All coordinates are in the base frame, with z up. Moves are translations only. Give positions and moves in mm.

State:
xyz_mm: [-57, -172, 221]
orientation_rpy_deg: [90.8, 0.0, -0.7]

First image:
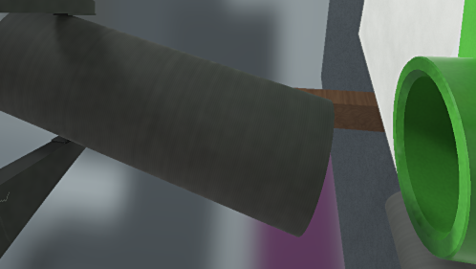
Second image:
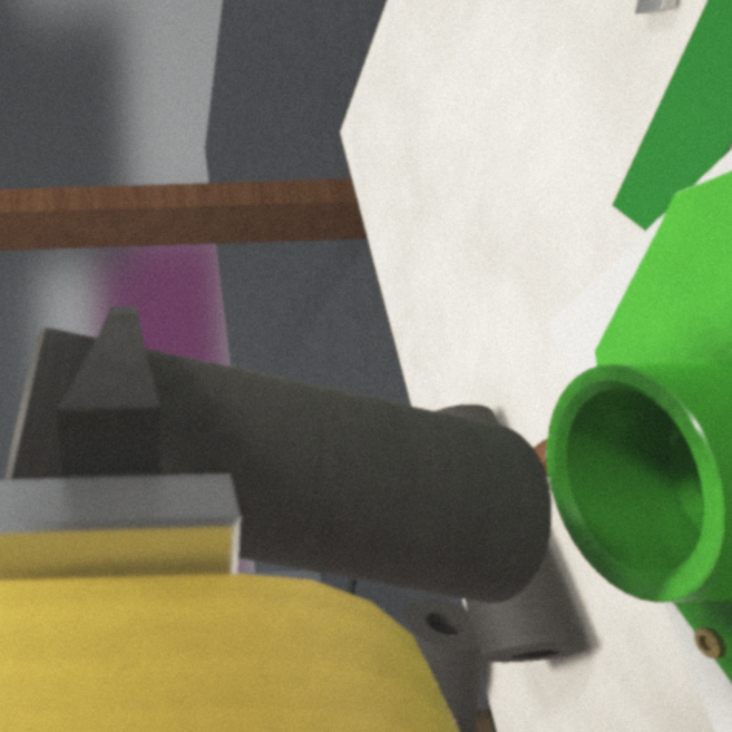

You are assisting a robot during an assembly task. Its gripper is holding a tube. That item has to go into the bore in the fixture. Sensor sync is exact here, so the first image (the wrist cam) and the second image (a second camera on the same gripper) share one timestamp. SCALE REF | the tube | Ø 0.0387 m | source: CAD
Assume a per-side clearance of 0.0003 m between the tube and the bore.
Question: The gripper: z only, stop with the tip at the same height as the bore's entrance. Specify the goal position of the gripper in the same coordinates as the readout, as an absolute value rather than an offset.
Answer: [-57, -172, 193]
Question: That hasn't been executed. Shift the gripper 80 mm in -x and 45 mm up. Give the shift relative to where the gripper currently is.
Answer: [-80, 0, 45]
